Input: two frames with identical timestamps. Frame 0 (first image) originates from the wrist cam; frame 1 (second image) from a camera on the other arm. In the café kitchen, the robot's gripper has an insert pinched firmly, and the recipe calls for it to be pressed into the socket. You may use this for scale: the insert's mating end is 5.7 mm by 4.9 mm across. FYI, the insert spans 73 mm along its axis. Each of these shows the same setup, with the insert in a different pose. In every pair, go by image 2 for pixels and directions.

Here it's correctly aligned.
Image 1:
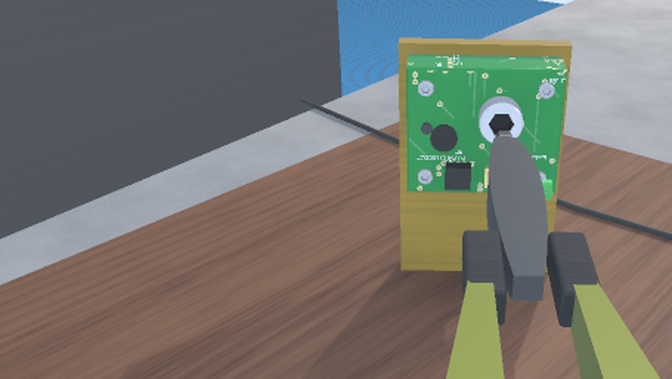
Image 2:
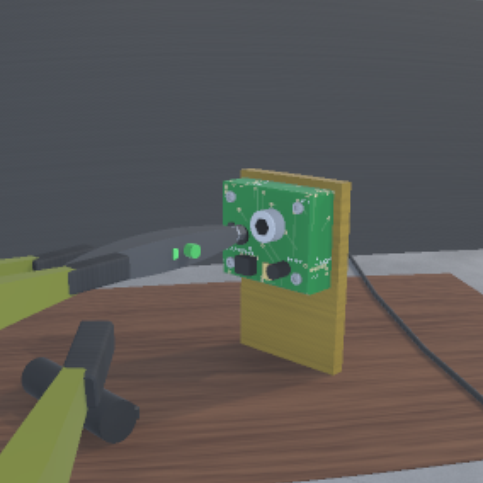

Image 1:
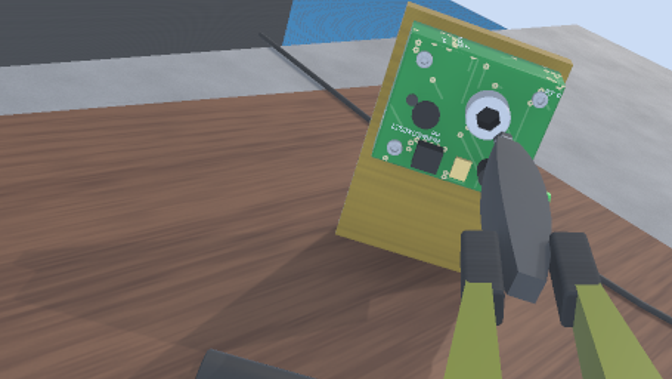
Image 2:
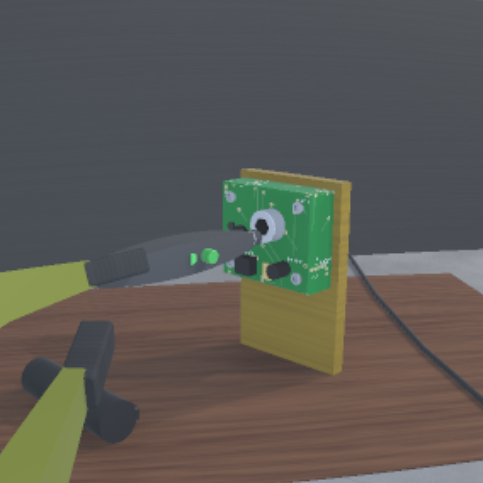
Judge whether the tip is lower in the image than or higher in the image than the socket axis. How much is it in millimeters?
Lower, 3 mm
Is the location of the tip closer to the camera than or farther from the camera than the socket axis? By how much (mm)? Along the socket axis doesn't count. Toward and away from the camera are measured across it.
Closer, 4 mm
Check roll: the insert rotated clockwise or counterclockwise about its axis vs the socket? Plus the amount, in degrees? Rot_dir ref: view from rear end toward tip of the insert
Clockwise, 1°
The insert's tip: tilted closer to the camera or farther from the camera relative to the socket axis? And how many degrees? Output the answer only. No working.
0°
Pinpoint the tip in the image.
[256, 236]
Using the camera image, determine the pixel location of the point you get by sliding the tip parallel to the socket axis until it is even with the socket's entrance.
[271, 233]
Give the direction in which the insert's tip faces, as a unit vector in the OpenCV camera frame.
[0.70, -0.27, 0.66]

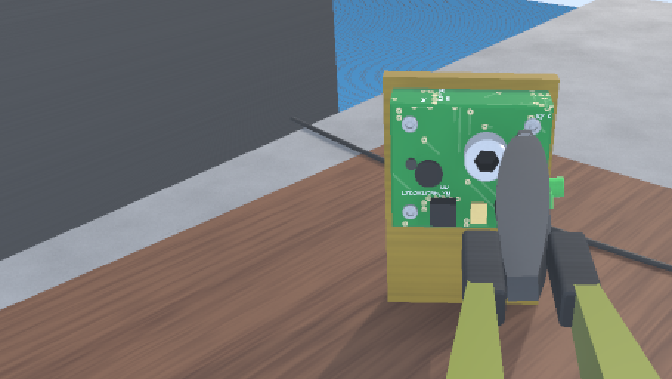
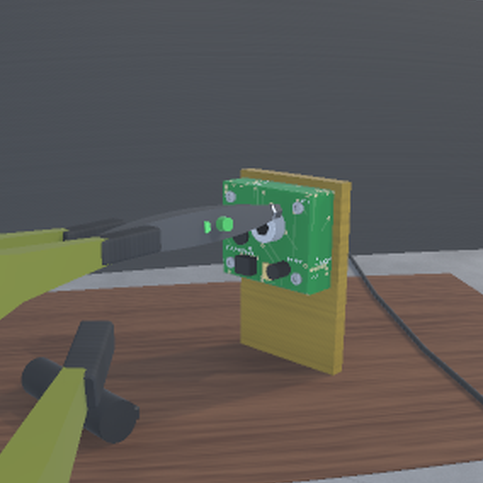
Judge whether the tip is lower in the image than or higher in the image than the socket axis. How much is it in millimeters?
Higher, 5 mm
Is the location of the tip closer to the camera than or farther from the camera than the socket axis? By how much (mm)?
Closer, 12 mm
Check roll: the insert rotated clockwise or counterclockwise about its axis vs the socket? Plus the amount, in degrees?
Counterclockwise, 6°
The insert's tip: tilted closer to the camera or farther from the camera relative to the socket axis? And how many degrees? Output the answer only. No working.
Closer, 5°
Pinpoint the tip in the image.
[277, 210]
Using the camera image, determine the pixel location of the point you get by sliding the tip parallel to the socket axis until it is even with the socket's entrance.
[282, 209]
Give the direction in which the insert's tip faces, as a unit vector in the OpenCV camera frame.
[0.76, -0.26, 0.60]

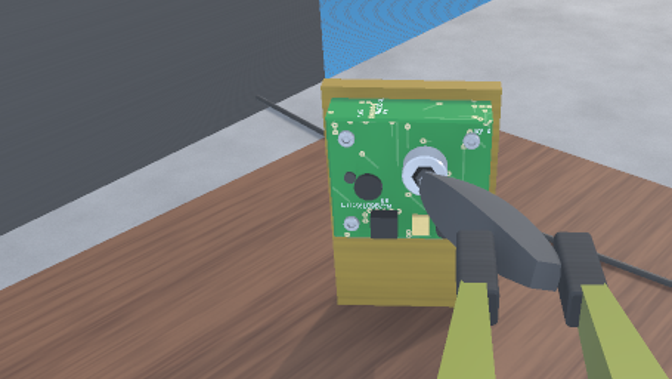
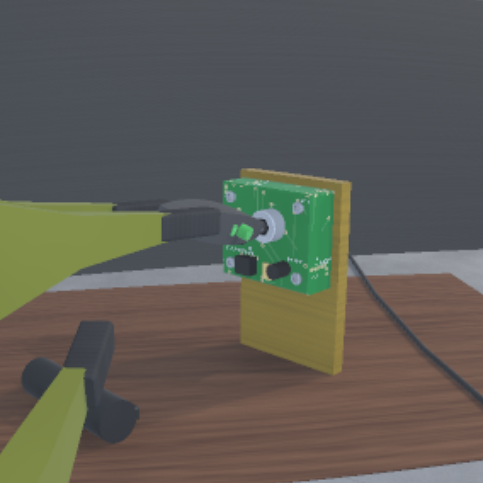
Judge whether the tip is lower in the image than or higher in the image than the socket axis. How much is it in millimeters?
0 mm
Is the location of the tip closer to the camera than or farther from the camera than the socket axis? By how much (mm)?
0 mm
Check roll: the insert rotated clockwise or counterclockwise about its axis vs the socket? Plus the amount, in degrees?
Clockwise, 16°
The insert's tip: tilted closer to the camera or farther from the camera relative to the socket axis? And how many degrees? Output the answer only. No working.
Farther, 23°
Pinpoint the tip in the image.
[259, 227]
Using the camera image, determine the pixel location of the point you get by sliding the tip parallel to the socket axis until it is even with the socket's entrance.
[262, 226]
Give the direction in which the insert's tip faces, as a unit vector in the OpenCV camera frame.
[0.40, -0.12, 0.91]
